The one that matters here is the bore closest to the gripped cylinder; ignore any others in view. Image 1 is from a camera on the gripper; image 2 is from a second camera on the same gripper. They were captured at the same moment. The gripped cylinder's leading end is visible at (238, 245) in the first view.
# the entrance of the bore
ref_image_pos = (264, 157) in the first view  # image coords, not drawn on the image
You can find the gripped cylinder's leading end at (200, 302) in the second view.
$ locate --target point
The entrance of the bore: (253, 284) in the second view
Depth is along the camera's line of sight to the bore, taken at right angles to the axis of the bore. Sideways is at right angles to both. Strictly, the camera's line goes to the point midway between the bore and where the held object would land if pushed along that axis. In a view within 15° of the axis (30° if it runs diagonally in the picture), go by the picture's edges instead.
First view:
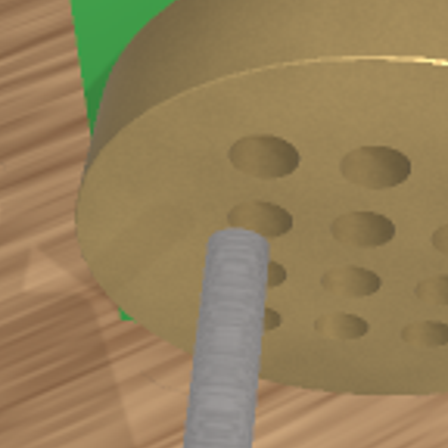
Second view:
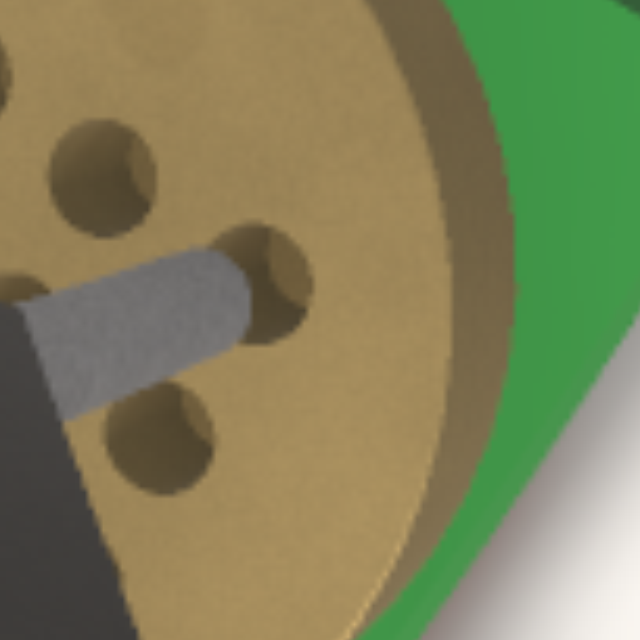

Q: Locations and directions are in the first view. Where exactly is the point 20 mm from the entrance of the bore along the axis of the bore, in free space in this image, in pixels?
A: (250, 275)
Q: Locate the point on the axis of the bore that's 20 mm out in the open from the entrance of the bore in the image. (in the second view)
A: (156, 325)
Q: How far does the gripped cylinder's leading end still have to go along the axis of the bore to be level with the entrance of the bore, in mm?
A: 16.1 mm
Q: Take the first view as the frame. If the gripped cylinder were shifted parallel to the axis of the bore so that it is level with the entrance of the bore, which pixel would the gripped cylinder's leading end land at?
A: (250, 151)
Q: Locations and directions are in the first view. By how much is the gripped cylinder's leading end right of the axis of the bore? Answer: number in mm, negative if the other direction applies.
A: -2.1
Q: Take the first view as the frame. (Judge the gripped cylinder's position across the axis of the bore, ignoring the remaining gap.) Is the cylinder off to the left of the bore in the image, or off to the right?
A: It's off to the left.
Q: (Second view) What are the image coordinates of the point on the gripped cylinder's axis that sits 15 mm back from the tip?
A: (110, 337)
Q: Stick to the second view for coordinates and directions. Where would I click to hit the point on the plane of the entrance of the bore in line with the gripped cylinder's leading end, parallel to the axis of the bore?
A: (275, 271)
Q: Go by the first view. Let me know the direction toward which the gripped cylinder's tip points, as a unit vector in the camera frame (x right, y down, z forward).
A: [0.10, -0.81, 0.58]
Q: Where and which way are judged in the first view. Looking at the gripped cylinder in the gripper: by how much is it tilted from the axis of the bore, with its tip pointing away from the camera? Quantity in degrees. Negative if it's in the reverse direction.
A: -1
